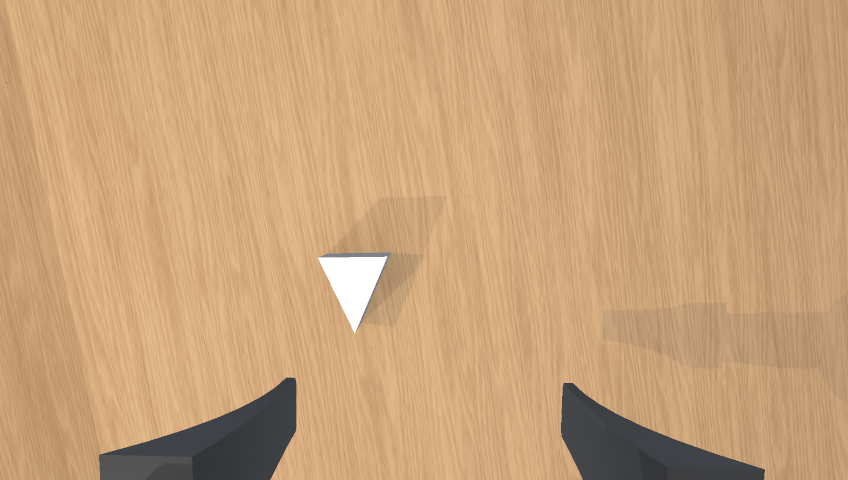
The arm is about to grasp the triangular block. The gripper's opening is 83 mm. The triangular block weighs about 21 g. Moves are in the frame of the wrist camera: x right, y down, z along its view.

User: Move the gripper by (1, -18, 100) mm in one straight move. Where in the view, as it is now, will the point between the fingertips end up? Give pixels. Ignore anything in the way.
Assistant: (427, 302)

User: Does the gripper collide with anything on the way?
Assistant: No

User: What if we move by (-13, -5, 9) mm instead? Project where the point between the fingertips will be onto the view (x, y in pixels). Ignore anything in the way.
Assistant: (388, 378)

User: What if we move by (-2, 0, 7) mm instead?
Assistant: (423, 397)
